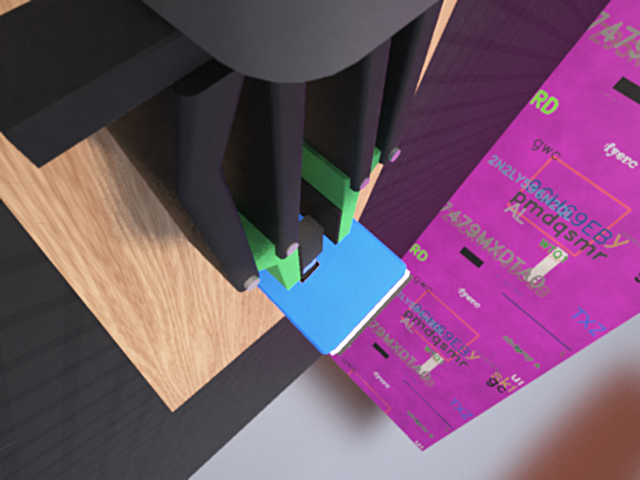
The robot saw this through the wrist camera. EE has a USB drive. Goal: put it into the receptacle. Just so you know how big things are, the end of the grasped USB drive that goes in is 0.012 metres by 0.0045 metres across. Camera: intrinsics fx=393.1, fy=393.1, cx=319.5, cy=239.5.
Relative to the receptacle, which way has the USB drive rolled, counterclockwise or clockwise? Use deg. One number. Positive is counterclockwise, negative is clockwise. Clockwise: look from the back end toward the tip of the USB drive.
1
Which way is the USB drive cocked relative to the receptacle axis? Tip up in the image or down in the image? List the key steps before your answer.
Tip at (303, 267)
30 mm back along its center line: (301, 240)
If it were straight, that would be at (286, 258)
The difference has a component of 17.8 px up in the image
At about 2.49 px/mm, that's 17.8 / 2.49 = 7.1 mm
Its back end leans asin(7.1 / 30) = 14° that way, so its tip points down in the image
Answer: Down
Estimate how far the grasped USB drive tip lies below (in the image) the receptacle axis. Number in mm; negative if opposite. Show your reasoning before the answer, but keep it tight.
Tip at (303, 267), receptacle at (307, 270)
Gap along the axis ≈ 8.2 mm
Pushed straight in, it lands at (307, 269)
Its miss has a component of 0.2 px up in the image
Scale that way ≈ 2.05 px/mm
Offset = 0.2 / 2.05 = 0.1 mm
Answer: -0.1
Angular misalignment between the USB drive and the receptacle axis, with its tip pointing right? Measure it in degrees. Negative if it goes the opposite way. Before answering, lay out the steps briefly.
Tip at (303, 267)
30 mm back along its center line: (301, 240)
If it were straight, that would be at (286, 258)
The difference has a component of 14.6 px right
At about 2.45 px/mm, that's 14.6 / 2.45 = 6.0 mm
Its back end leans asin(6.0 / 30) = 12° that way, so its tip points left
Answer: -12
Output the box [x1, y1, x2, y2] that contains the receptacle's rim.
[295, 257, 320, 283]
